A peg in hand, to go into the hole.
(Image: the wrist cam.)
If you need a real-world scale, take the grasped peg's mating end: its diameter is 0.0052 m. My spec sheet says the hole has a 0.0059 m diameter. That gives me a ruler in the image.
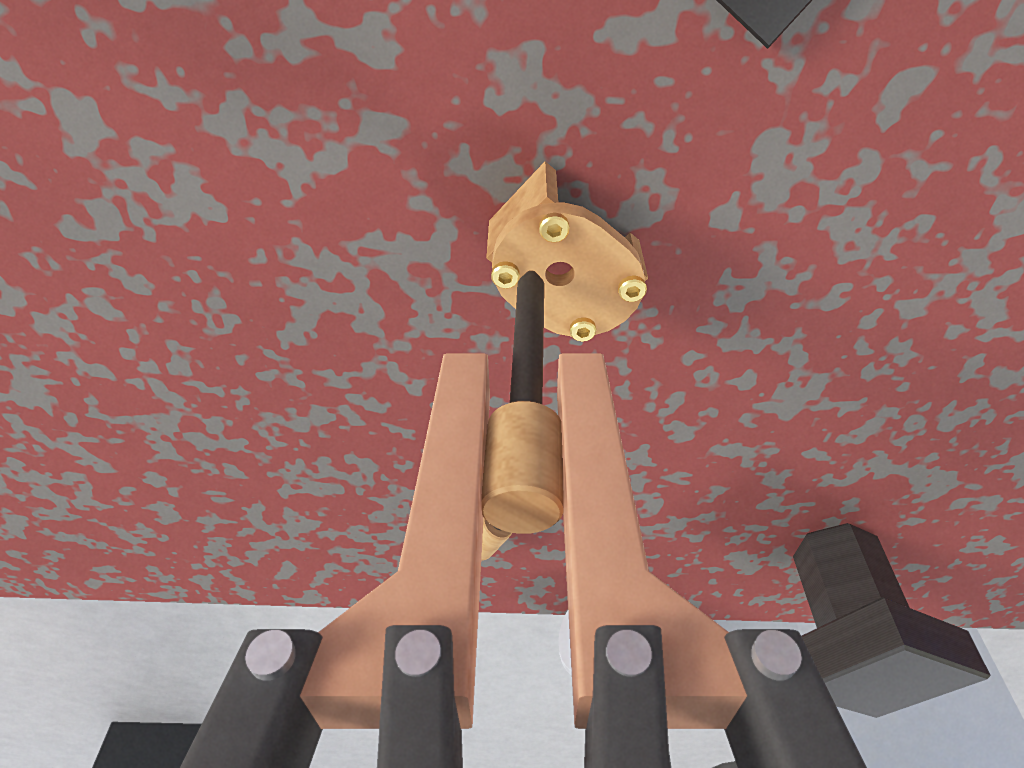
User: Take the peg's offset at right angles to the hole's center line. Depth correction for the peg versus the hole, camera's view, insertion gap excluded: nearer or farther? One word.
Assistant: farther
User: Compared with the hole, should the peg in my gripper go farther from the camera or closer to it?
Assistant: It should go farther from the camera.
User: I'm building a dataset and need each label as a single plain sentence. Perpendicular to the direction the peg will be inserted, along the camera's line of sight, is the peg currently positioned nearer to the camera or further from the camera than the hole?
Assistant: It is positioned nearer to the camera.
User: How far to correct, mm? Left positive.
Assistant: -5.6 mm
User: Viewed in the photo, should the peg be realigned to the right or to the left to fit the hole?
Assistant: Right
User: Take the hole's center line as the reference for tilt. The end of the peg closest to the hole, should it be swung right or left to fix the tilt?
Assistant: It should be swung left.
